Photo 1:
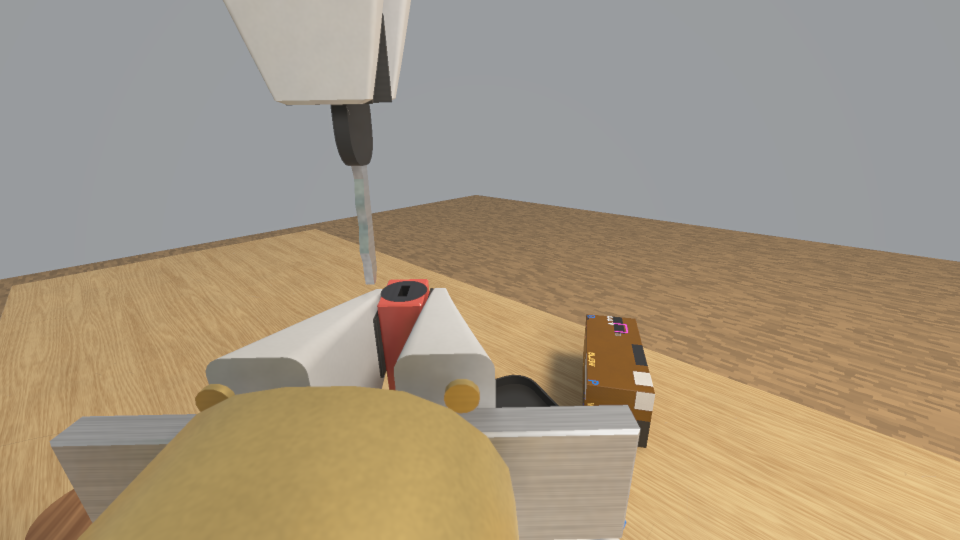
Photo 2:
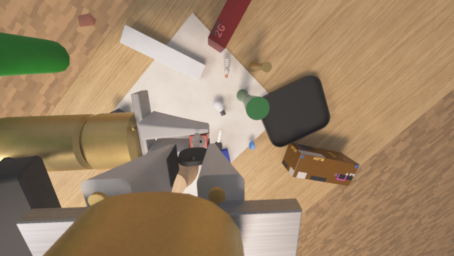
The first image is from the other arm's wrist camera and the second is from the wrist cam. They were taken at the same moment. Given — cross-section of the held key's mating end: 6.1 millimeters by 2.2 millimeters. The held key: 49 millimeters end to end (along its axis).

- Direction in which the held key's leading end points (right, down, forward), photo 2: [-0.12, -0.33, 0.94]
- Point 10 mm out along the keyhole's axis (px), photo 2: (196,146)

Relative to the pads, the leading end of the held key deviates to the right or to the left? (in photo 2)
Left
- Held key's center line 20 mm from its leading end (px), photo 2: (195,143)
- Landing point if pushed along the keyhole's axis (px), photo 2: (196,132)
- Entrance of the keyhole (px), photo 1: (404,290)

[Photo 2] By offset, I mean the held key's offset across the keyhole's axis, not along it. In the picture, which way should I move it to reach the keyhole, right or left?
right

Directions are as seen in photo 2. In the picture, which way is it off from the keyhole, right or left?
left

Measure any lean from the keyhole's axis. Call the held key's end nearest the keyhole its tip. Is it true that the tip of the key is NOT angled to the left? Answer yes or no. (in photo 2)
no
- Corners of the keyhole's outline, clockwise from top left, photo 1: (401,285), (410,285), (406,296), (397,296)
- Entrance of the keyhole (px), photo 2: (198,141)
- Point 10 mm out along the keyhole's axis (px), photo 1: (400,255)
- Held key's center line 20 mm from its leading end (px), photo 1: (362,205)

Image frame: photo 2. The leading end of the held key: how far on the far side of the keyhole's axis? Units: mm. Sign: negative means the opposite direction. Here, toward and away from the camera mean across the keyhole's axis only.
-7.4

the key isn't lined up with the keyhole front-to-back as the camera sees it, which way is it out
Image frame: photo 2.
forward, toward the camera
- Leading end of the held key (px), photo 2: (196,134)
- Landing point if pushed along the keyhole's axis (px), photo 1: (372,292)
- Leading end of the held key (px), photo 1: (371,283)

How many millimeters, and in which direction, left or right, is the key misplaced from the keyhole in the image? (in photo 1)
8.1 mm, left
